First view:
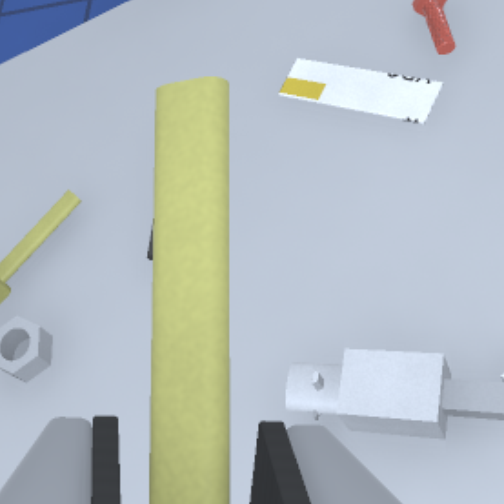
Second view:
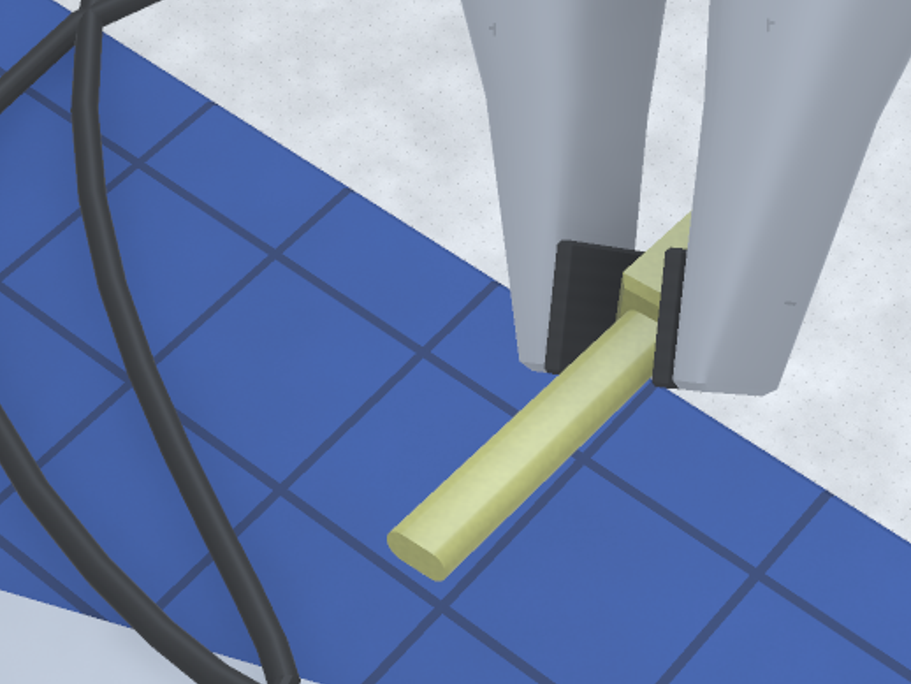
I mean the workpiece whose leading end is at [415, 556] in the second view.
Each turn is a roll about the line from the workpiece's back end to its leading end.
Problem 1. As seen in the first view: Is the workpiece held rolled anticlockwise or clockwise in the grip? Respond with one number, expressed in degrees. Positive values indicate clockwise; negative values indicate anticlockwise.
-27
